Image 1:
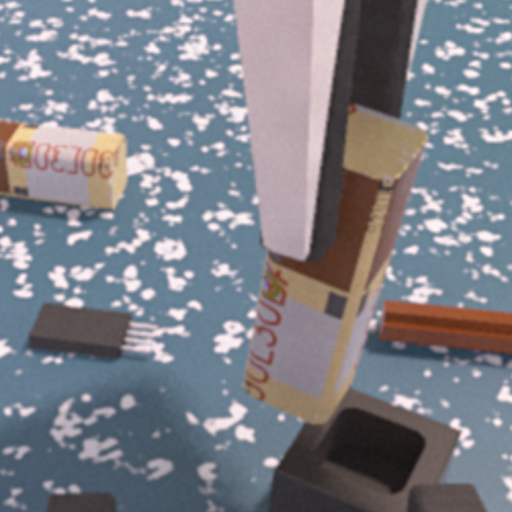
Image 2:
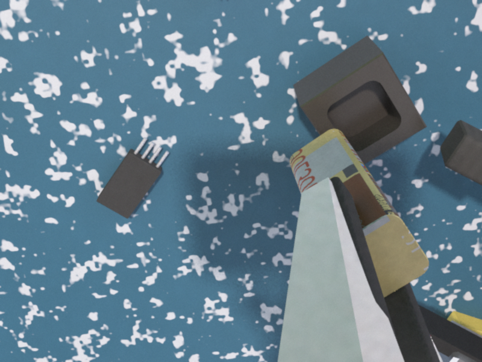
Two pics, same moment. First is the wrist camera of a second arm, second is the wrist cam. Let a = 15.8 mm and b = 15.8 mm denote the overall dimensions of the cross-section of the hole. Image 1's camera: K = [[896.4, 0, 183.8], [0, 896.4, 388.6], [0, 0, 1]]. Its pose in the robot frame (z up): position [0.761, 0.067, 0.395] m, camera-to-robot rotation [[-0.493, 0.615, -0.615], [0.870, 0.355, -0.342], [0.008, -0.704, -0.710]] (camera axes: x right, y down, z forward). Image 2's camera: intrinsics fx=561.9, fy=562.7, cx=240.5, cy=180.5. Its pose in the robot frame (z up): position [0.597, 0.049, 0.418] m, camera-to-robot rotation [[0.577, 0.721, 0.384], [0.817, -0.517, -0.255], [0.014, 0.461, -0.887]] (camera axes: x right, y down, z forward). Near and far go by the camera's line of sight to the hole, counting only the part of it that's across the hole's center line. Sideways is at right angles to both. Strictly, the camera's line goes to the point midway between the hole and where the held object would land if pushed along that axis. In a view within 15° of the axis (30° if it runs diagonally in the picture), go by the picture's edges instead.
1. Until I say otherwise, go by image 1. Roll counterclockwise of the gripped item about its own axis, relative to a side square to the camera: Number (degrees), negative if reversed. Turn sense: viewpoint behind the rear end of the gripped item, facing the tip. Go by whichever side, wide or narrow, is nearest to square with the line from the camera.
-15
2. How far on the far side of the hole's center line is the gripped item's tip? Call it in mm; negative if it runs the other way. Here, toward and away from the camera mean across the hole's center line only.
2.7
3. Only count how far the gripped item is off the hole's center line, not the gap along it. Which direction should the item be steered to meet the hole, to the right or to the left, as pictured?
It should be steered to the right.
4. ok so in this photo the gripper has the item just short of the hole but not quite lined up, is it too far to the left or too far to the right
too far to the left
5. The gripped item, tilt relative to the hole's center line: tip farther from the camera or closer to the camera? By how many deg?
0°
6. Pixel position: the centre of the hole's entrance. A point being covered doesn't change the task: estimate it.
x=370, y=448
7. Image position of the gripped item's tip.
x=298, y=381
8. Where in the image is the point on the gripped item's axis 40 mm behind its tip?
x=350, y=171
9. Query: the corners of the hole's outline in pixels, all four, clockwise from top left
x=344, y=402, x=431, y=435, x=399, y=500, x=308, y=462
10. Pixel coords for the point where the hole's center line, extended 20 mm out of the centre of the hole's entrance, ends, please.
x=391, y=362
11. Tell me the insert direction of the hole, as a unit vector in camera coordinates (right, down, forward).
[-0.01, 0.70, 0.71]
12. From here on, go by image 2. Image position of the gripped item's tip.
x=326, y=164
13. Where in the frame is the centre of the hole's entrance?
x=364, y=117
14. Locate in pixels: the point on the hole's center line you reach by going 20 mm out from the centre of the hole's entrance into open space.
x=382, y=148
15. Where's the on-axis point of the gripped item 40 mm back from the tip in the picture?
x=370, y=246
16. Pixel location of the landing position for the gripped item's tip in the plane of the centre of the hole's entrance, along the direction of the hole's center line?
x=321, y=148
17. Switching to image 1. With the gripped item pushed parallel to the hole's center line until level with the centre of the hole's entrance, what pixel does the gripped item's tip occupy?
x=292, y=422
